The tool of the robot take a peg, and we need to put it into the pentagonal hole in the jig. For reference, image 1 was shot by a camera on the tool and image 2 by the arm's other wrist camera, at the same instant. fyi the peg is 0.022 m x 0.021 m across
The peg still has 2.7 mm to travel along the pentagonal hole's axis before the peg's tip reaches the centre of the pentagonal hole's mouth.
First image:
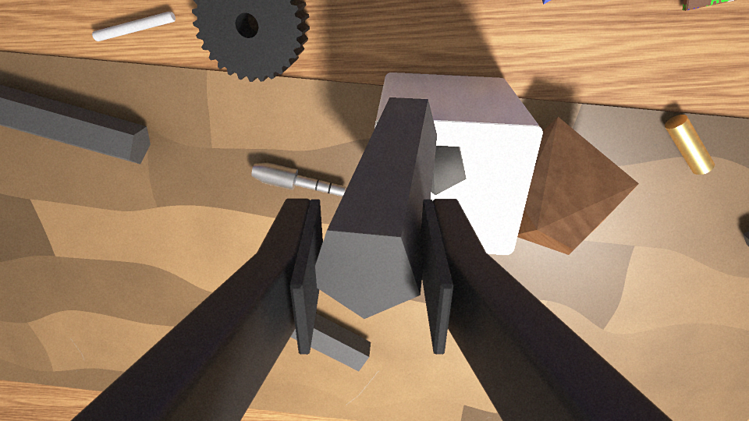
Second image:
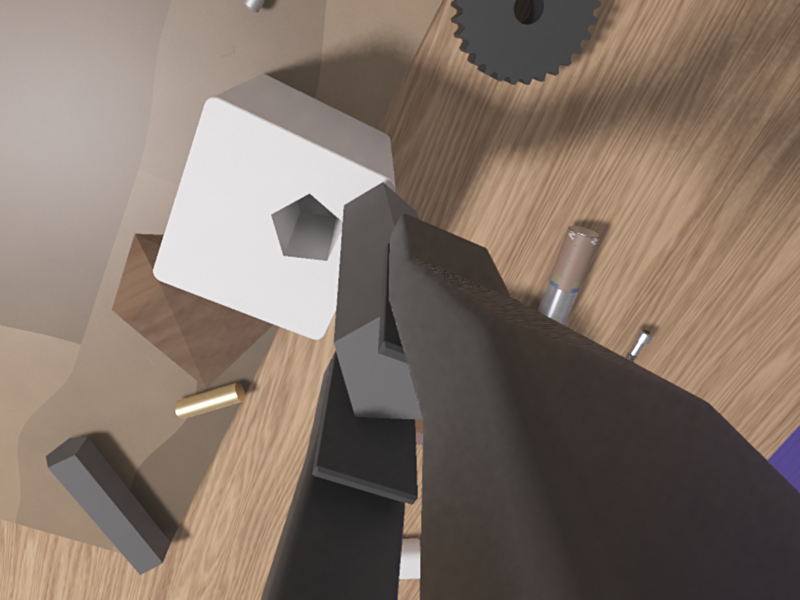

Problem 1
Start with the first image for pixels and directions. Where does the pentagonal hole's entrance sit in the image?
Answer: [438, 168]
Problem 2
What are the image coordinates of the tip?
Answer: [407, 123]
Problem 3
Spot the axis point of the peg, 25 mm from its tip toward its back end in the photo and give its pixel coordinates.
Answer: [400, 149]
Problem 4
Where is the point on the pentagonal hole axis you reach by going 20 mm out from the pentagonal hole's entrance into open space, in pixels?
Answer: [441, 192]
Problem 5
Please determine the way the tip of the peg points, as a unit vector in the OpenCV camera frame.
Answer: [0.16, -0.50, 0.85]
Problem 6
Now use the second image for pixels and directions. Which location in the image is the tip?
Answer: [379, 219]
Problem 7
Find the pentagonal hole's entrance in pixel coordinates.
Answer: [307, 230]
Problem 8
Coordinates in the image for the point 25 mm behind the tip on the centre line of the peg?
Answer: [383, 244]
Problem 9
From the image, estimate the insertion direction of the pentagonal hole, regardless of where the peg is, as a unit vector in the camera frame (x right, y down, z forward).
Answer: [-0.04, -0.46, 0.89]
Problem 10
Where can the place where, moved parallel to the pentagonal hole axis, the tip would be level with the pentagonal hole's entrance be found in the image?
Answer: [379, 217]
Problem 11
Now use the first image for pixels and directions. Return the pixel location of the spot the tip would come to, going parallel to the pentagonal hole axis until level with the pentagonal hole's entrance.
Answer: [407, 121]
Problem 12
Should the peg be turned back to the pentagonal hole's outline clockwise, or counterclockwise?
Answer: clockwise
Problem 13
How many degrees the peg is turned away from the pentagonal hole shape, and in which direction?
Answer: 1.7° counterclockwise
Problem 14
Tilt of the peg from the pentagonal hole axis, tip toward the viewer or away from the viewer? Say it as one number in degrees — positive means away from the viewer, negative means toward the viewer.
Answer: 1.0
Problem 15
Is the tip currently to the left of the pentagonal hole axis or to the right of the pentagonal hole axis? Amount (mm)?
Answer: 11 mm left
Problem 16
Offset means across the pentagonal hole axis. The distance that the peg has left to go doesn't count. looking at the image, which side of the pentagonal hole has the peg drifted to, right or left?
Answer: left
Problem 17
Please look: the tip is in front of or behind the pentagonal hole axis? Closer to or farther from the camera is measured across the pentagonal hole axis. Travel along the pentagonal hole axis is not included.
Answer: In front
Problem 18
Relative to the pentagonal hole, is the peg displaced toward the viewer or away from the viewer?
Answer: Toward the viewer
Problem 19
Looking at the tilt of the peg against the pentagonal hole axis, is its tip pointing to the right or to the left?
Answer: Right
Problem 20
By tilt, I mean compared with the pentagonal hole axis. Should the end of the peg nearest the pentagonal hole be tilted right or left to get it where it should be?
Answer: left
